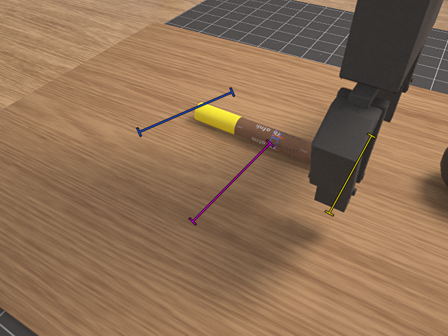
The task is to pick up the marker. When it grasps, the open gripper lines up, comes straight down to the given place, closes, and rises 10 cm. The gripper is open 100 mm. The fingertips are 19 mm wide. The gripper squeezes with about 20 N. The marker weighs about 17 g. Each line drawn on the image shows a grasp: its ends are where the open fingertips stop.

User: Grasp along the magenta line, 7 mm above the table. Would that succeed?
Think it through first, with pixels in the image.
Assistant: Open fingertips: [192, 221] and [270, 143]
Way in: a finger hits the marker at [264, 128].
Answer: No.
